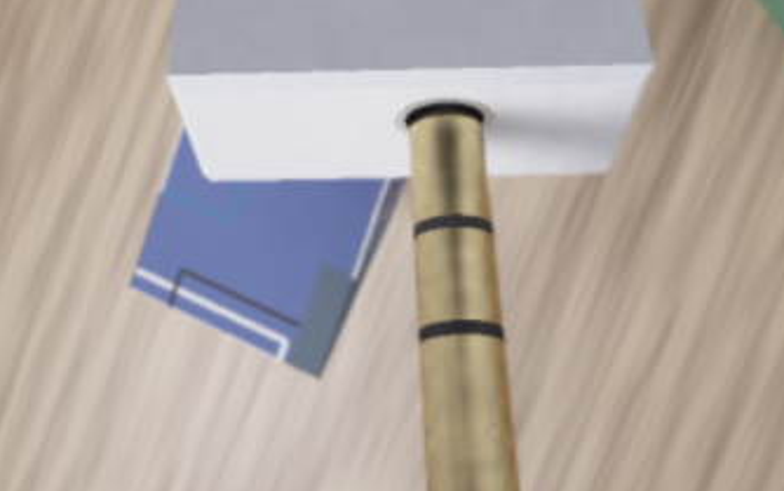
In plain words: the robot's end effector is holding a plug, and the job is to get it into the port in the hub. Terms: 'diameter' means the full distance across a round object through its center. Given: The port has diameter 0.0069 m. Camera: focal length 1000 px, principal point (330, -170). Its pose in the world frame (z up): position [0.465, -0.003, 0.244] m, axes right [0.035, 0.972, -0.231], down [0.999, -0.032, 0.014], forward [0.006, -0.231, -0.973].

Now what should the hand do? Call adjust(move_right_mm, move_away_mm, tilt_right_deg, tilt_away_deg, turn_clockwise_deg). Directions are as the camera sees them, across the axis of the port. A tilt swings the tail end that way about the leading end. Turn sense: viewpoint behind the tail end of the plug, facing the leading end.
adjust(0.0, 0.0, 0, 0, 0)
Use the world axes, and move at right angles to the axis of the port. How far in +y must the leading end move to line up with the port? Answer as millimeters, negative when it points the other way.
0.0
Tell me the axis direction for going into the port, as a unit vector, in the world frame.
[-0.76, -0.13, -0.64]
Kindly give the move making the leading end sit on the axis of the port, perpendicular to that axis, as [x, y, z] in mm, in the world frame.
[0.0, 0.0, 0.0]
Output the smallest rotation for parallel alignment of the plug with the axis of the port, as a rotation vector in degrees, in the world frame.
[0, 0, 0]
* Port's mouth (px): (444, 119)
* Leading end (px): (444, 121)
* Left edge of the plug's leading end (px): (418, 122)
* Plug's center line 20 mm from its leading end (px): (465, 384)
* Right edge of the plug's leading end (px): (471, 119)
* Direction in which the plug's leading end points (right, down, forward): [0.00, -0.76, 0.65]
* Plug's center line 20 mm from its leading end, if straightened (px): (465, 384)
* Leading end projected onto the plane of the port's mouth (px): (444, 119)
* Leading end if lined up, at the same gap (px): (444, 121)
